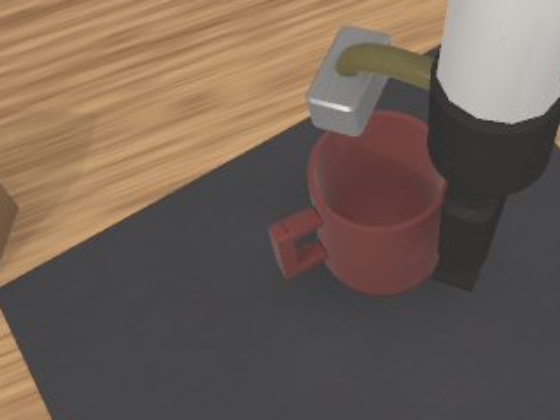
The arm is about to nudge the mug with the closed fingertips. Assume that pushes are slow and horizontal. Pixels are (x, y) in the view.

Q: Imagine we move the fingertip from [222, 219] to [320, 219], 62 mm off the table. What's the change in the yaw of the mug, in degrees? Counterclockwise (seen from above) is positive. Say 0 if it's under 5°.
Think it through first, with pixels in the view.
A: In the view, it goes mostly right.
The center of mass is at [371, 214]. Projected to the push's height, it's at [370, 189].
The push's line passes below the center of mass.
Pushing right, below the center of mass, turns it counterclockwise.
Answer: 17
